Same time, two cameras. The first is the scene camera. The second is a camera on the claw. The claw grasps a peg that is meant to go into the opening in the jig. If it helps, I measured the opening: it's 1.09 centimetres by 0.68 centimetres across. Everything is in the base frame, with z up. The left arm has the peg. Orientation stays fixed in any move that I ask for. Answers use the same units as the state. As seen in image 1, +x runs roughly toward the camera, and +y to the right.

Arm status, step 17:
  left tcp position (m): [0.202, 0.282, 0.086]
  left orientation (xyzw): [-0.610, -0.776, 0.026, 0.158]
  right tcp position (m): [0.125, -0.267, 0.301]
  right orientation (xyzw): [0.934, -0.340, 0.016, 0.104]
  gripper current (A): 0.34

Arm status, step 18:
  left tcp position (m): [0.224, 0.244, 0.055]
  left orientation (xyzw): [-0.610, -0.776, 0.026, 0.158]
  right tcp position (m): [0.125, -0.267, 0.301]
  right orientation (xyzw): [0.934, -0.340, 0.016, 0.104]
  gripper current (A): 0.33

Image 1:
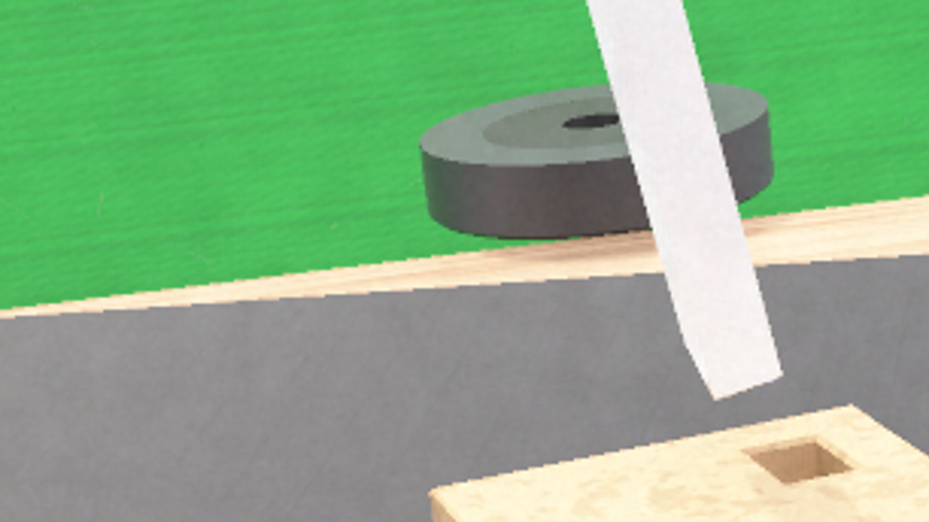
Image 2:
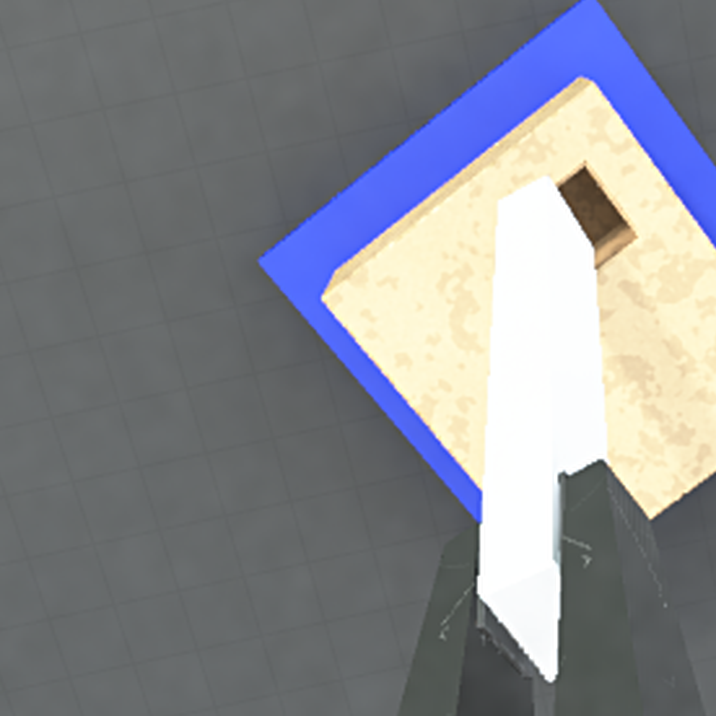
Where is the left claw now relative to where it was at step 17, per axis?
[0.022, -0.038, -0.031]
